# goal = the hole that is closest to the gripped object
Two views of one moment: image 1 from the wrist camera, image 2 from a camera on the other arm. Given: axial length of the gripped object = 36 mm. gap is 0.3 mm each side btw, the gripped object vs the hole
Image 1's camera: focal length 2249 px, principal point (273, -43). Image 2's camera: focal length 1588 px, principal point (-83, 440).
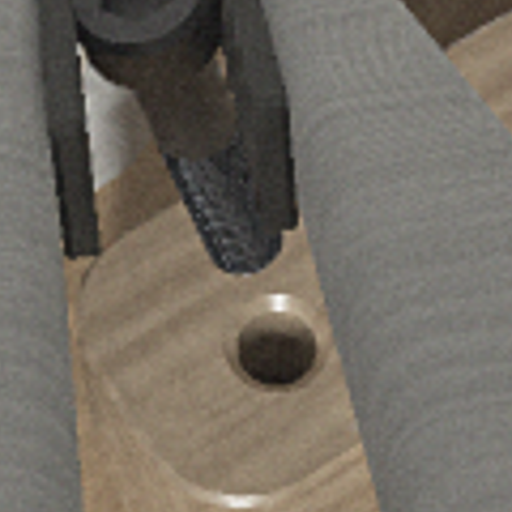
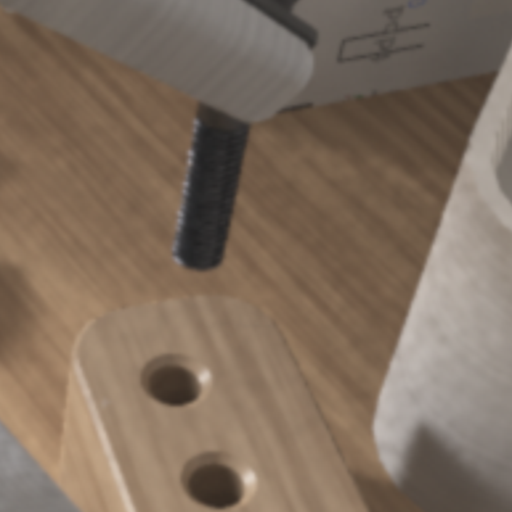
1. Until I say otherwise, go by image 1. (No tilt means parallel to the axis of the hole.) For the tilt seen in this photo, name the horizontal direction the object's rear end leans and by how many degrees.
Left, 10°
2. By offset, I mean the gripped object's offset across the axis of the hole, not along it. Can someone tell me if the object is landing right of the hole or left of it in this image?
It's landing left of it.
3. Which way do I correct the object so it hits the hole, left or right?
right
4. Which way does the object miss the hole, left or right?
left
